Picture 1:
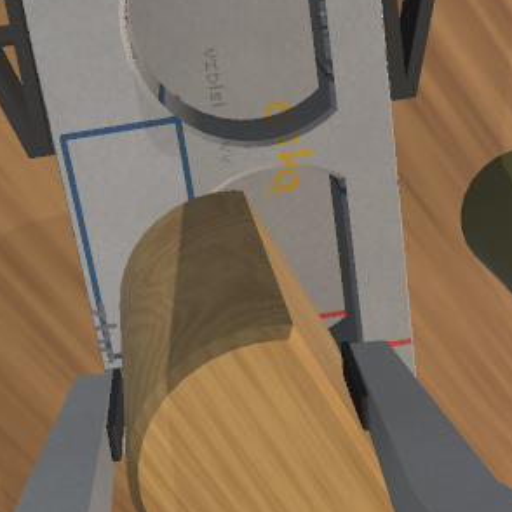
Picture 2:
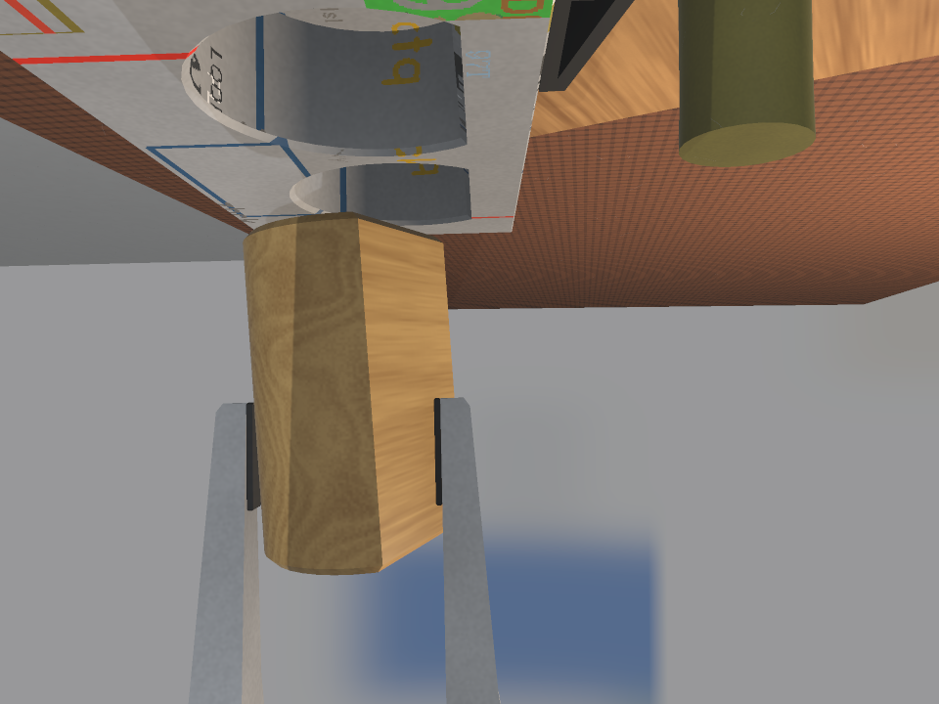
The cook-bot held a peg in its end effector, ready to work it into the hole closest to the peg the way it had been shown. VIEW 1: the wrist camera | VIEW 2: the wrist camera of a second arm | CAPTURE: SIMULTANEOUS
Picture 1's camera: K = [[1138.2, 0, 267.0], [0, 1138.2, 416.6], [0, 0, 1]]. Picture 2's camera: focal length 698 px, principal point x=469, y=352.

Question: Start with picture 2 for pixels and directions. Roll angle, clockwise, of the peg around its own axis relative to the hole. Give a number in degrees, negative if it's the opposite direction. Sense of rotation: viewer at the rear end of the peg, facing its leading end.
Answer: -22

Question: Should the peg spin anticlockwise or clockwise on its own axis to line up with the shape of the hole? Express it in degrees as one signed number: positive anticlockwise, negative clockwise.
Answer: -22

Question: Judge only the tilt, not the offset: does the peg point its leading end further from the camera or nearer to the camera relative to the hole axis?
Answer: nearer

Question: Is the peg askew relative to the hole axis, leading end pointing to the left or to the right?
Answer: left

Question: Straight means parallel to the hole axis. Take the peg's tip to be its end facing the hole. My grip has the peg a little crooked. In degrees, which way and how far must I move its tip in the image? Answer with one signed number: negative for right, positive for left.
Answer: -3°
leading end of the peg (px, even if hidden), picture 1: x=233, y=298
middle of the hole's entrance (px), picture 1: x=286, y=279
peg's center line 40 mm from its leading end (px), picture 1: x=269, y=428
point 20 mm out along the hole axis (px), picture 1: x=299, y=327
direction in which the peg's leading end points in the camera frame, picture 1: [-0.13, -0.47, 0.87]
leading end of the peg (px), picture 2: x=352, y=232
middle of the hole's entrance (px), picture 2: x=404, y=199
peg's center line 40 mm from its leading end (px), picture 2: x=370, y=485
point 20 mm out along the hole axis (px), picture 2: x=406, y=324
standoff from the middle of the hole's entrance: 5 mm
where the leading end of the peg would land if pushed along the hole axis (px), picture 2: x=351, y=200
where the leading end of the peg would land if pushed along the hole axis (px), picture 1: x=231, y=286

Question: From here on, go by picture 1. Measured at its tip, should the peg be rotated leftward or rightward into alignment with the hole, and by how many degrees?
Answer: Rightward, 3°

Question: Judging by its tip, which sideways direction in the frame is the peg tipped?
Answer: Left
